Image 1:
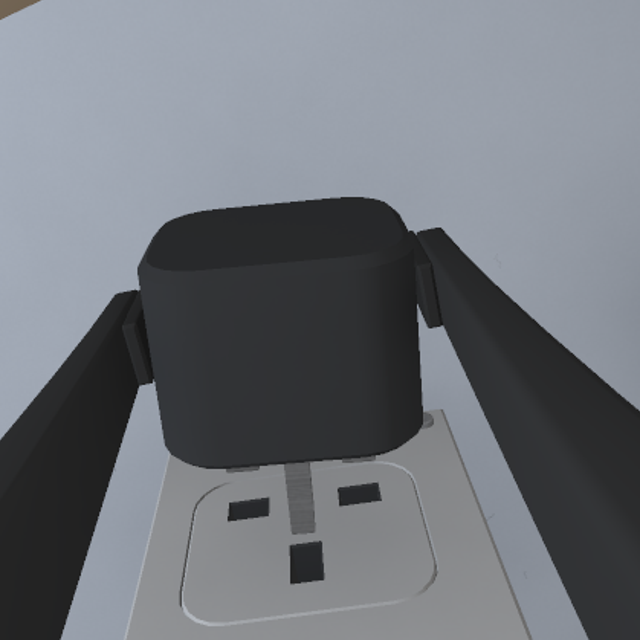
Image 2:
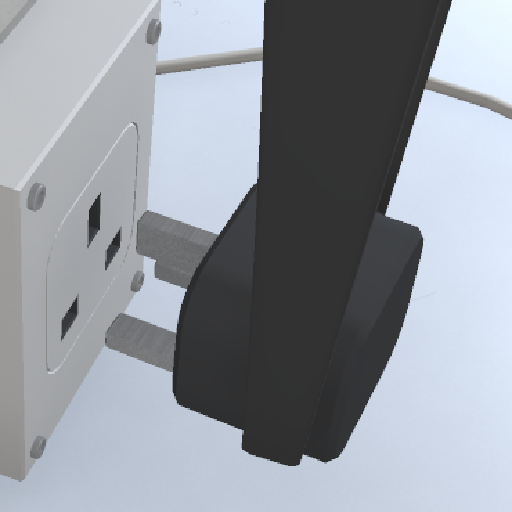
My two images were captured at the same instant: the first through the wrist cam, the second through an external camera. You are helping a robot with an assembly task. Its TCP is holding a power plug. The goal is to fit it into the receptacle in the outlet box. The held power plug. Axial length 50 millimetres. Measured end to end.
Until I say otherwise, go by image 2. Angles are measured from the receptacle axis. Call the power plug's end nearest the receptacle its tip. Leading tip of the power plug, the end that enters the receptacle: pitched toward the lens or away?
Away
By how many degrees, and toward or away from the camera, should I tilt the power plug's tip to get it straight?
3 degrees, toward the camera.
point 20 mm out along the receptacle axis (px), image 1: (288, 439)
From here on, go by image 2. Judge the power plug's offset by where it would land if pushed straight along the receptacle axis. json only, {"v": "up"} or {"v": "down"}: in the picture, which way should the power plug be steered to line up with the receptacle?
{"v": "down"}
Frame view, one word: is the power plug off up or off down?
up
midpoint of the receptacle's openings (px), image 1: (305, 533)
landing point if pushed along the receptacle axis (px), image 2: (91, 244)
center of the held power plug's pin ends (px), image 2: (138, 259)
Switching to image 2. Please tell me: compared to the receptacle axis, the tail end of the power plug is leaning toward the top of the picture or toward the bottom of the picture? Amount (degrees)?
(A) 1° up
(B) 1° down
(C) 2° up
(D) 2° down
D
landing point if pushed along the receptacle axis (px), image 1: (310, 539)
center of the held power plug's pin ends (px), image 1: (302, 492)
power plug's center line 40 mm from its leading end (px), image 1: (280, 285)
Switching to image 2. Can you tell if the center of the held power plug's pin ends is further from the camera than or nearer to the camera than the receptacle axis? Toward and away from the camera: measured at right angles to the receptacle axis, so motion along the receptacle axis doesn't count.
nearer
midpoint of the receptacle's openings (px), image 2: (93, 248)
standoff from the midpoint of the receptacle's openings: 10.0 mm
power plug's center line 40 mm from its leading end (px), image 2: (330, 329)
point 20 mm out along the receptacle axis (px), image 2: (187, 278)
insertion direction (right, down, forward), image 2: [-0.92, -0.31, 0.26]
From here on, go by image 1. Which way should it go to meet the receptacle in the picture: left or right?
Left
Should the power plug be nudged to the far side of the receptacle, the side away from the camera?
Yes
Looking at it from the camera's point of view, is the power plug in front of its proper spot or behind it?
front
